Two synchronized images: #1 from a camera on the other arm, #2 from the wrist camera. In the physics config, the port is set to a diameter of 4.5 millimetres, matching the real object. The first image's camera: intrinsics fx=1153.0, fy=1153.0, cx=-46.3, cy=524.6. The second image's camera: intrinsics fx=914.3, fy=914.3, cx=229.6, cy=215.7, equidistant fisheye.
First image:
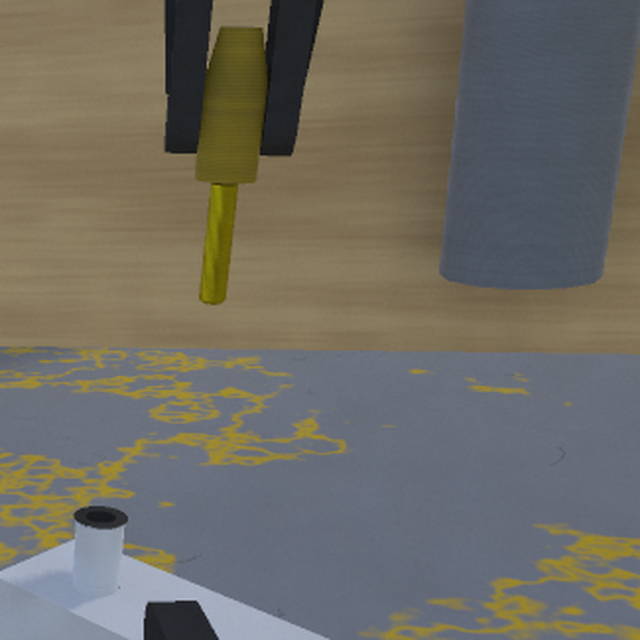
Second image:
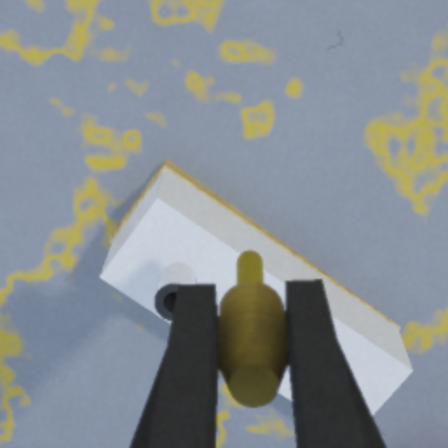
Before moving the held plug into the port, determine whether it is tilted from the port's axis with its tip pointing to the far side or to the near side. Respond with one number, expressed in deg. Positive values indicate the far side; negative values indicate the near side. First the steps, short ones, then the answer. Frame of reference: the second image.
Tip at [249, 261]
30 mm back along its center line: [252, 352]
If it were straight, that would be at [252, 352]
The difference has a component of 0.0 px to the far side
At about 7.24 px/mm, that's 0.0 / 7.24 = 0.0 mm
Its rear end leans asin(0.0 / 30) = 0° that way
Answer: 0

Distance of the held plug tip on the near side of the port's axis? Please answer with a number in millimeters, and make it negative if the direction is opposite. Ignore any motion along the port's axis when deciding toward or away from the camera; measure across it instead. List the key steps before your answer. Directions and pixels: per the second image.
The second image: tip at [249, 261], port at [175, 302]
The first image: tip at [211, 302], port at [100, 517]
Let g be the gap along the axis, d the offset away from the second image's camera, and s the offset to the right in the second image
s ≈ 12.0 mm
In the second image it looks -7.9 mm out along the axis: 0.42 g + 0.9 d - 0.07 s = -7.9
In the first image it looks 33.6 mm out along the axis: 0.92 g - 0.4 d - 0.05 s = 33.6
Solving: g = 28.1 mm, d = -20.9 mm
Answer: 20.9

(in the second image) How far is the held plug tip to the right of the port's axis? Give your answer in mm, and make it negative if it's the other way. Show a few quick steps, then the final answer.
Tip at [249, 261], port at [175, 302]
Gap along the axis ≈ 28.2 mm
Pushed straight in, it lands at [247, 202]
Its miss has a component of 65.1 px right
Scale that way ≈ 5.41 px/mm
Offset = 65.1 / 5.41 = 12.0 mm
Answer: 12.0

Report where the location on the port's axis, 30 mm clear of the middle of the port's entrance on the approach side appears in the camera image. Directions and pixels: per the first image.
[115, 317]

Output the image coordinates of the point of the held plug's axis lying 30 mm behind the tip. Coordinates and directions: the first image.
[234, 91]

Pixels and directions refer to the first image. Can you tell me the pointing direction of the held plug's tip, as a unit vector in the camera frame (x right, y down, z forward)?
[-0.01, 0.91, 0.41]

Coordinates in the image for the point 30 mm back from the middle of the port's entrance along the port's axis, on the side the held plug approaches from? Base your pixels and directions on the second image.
[163, 380]

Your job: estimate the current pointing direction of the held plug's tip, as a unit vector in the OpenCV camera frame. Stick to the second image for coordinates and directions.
[0.01, -0.33, 0.94]

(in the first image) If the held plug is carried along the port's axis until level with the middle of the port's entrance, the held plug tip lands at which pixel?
[193, 475]
